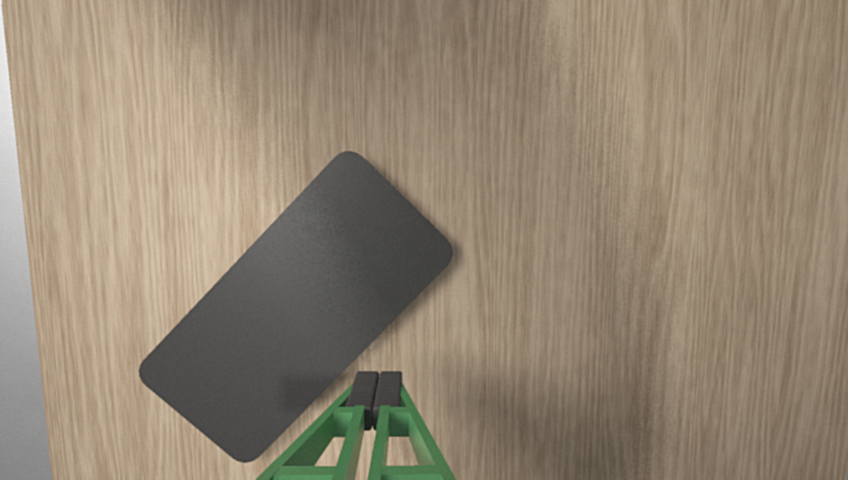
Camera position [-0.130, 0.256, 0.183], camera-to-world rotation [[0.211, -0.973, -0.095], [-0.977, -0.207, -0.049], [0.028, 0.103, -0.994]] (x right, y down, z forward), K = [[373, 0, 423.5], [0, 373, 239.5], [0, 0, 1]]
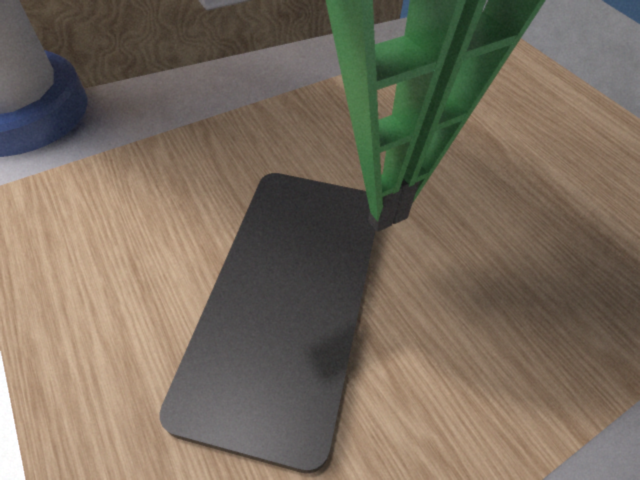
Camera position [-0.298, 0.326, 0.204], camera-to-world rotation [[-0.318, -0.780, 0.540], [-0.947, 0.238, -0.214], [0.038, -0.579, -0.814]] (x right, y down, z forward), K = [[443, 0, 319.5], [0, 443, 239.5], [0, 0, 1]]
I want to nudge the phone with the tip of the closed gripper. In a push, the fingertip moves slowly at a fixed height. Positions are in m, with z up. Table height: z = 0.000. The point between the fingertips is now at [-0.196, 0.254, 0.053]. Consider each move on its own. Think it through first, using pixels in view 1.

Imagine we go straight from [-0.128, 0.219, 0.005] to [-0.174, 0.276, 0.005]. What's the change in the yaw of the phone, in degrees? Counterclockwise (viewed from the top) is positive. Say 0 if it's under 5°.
Center of mass: [298, 310]
Path: [487, 214] to [354, 281]
The line of the push goes through the center of mass.
That leaves almost no lever to turn it.
Answer: 0

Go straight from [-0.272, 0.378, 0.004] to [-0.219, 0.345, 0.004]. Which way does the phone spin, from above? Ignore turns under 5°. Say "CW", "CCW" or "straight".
Center of mass: [298, 310]
Path: [113, 428] to [196, 341]
Looking along the push, its line passes 0.025 m left of the center of mass.
Pushing on the left turns it clockwise.
Answer: CW

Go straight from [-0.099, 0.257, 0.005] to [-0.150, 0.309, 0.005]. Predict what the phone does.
Center of mass: [298, 310]
Path: [425, 135] to [293, 218]
Looking along the push, its line passes 0.038 m right of the center of mass.
Pushing on the right turns it counterclockwise.
Answer: It slides, and turns counterclockwise by about 20° (seen from above).
